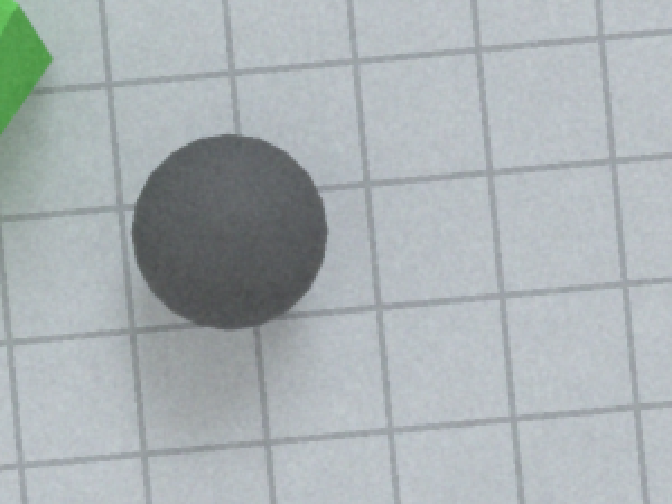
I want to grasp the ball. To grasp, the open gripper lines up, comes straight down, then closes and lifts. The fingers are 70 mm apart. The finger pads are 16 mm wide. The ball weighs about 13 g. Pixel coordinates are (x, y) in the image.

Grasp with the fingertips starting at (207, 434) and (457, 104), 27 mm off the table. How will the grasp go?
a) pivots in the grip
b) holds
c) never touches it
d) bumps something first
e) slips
e
